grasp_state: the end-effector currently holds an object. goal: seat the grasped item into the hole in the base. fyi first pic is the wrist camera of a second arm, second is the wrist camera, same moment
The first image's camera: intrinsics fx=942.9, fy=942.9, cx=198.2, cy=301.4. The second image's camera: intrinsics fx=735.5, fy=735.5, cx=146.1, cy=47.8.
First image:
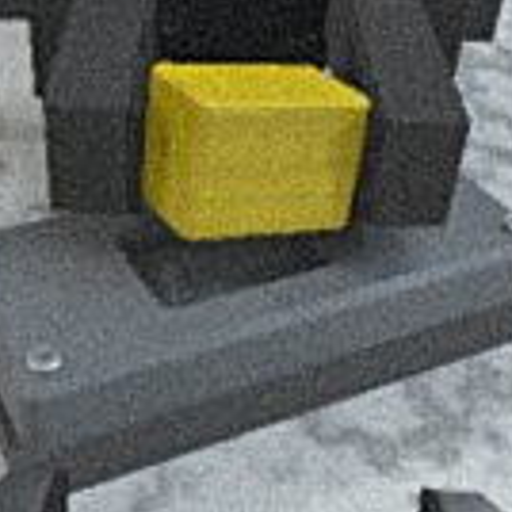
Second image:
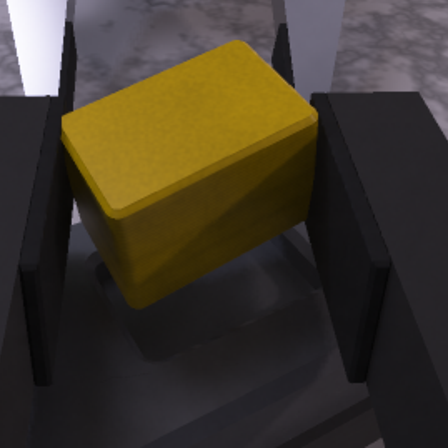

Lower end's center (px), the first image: (240, 210)
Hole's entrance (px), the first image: (223, 248)
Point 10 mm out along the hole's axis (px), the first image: (227, 202)
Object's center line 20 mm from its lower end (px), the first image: (261, 99)
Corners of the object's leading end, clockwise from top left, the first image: (139, 193), (286, 185), (342, 228), (186, 240)
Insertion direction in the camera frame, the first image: [-0.04, 0.77, 0.63]
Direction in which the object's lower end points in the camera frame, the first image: [-0.15, 0.87, 0.47]
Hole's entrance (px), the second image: (208, 268)
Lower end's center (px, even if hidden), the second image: (194, 216)
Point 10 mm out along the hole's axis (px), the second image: (210, 222)
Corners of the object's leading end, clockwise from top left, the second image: (83, 216), (242, 138), (310, 215), (136, 309)
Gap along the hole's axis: 9.6 mm
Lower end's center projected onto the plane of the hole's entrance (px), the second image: (193, 260)
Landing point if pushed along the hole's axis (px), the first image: (237, 255)
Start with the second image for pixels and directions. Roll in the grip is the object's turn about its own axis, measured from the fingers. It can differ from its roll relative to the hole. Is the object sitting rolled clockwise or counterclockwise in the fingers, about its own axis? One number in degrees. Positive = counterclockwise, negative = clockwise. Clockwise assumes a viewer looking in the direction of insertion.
27.2
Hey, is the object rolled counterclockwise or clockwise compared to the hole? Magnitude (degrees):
Clockwise, 0.4°
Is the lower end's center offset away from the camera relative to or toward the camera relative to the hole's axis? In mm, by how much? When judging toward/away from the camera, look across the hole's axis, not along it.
Away, 1.6 mm
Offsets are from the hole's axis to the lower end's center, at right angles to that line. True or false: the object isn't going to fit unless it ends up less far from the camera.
True
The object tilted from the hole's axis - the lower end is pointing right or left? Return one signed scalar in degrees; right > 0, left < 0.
4.9
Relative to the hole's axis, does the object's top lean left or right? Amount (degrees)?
Left, 4.9°
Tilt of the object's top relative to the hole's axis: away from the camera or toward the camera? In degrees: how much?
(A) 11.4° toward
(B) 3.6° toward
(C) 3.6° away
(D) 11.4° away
A
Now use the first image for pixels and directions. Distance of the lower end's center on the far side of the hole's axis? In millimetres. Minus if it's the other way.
-1.7
